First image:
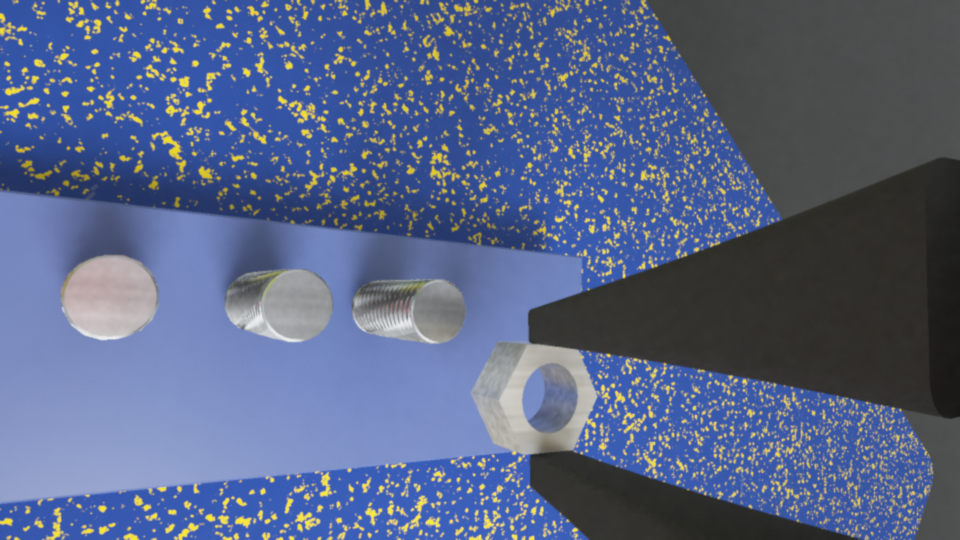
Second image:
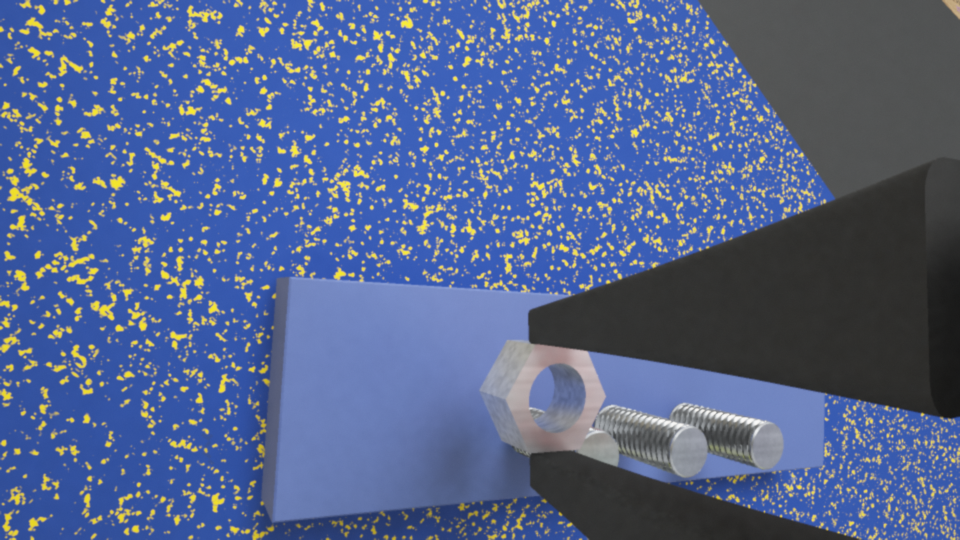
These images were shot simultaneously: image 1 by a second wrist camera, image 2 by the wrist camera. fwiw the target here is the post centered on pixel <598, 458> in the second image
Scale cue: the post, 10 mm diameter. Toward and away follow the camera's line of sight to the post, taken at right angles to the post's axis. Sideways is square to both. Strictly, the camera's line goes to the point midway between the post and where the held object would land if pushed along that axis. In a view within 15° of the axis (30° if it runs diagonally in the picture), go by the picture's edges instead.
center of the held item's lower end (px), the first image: [518, 391]
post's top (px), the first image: [439, 311]
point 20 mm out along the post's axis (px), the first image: [518, 316]
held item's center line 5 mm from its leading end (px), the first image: [536, 395]
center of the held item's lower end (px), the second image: [527, 389]
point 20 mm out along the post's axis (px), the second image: [682, 492]
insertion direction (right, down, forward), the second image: [-0.44, 0.03, 0.90]
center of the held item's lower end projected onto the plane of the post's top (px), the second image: [526, 388]
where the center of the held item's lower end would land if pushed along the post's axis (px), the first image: [517, 390]
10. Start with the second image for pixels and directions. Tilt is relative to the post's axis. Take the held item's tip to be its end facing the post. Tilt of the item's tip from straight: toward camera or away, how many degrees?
Toward, 2°
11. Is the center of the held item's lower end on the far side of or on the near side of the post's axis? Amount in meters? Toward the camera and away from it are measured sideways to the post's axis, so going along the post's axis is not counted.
near side, 0.018 m
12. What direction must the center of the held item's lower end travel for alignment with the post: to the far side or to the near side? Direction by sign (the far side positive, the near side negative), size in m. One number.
0.018
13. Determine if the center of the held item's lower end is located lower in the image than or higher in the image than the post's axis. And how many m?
higher, 0.007 m
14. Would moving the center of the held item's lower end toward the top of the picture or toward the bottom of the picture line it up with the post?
down
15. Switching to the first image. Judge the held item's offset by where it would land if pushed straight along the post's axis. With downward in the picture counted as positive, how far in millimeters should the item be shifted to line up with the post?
-10 mm
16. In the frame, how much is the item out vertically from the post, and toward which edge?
10 mm, toward the bottom edge
